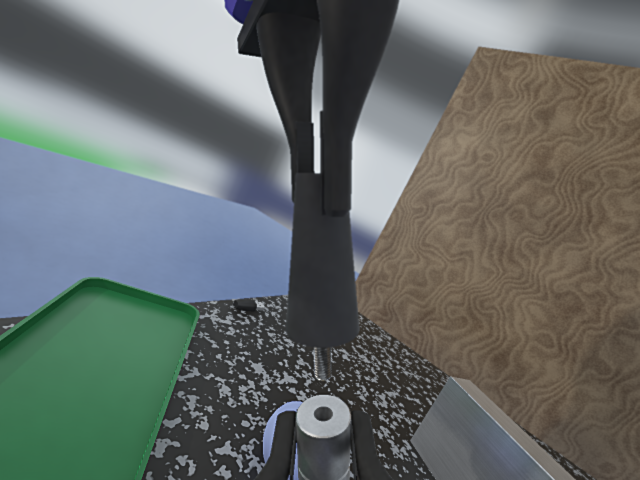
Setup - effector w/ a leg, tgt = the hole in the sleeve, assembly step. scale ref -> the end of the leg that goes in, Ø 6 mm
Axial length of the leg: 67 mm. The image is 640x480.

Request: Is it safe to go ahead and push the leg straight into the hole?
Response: Yes. It's lined up and straight, so guide it straight in.
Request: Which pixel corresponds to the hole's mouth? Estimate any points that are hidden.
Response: (323, 413)
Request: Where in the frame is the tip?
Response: (323, 375)
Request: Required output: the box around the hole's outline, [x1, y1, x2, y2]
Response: [313, 406, 333, 421]
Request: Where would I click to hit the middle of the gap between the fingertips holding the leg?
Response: (317, 211)
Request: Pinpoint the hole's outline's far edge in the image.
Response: (323, 406)
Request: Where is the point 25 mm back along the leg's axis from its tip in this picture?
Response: (322, 307)
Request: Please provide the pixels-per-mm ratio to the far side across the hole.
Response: 2.2
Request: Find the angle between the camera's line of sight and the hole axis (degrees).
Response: 47
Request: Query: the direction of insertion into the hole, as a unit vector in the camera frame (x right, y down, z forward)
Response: [0.01, 0.97, 0.24]
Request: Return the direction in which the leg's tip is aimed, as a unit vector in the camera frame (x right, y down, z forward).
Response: [0.01, 0.97, 0.24]
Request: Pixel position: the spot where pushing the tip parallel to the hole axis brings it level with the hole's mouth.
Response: (323, 413)
